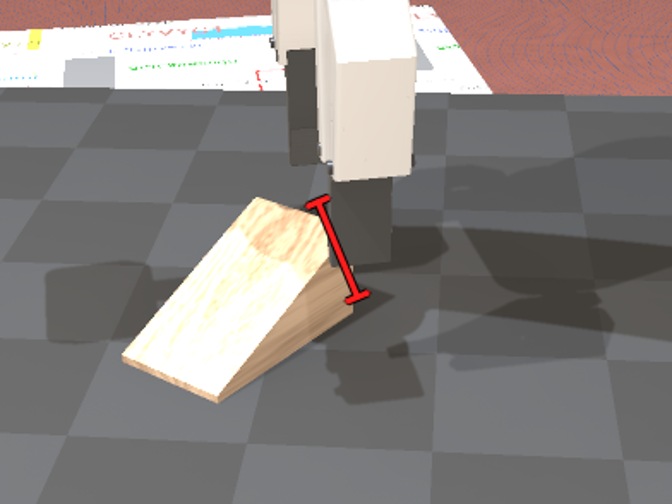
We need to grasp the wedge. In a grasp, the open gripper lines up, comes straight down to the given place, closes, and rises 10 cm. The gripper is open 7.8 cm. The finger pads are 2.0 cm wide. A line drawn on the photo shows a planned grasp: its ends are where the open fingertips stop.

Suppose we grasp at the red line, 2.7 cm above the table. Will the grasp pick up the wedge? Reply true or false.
false
